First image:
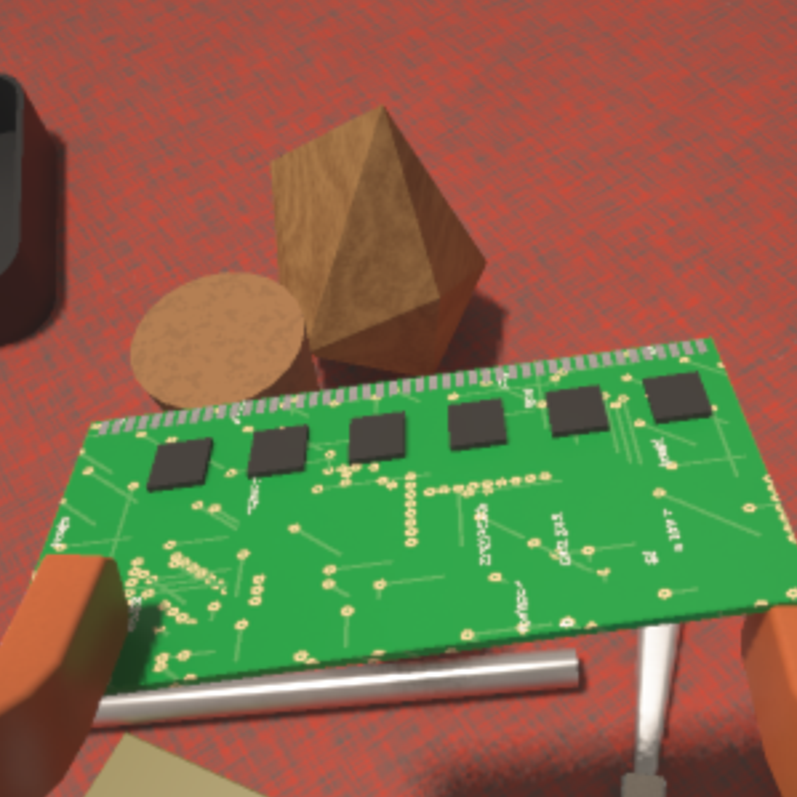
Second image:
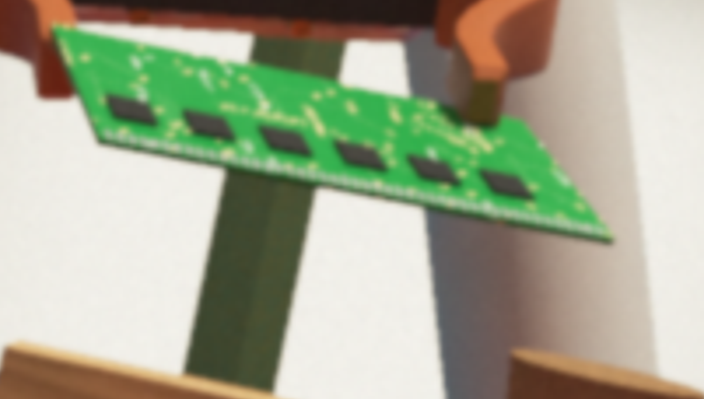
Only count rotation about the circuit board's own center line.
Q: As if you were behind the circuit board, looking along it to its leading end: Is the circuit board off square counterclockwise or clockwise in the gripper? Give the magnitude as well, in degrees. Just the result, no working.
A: Counterclockwise, 10 degrees
